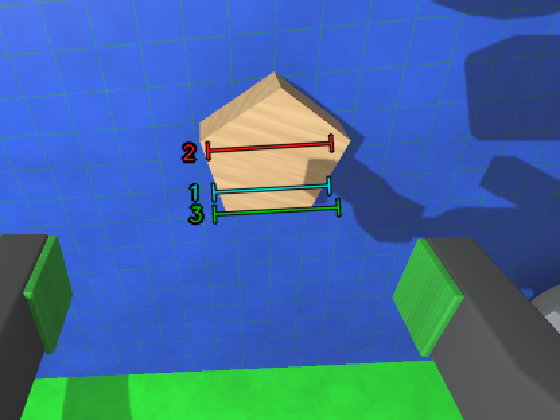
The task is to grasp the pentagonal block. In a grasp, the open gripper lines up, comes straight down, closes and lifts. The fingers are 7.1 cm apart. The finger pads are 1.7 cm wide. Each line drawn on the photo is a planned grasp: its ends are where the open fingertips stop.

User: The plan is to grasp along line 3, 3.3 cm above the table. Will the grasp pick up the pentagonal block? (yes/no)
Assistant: no
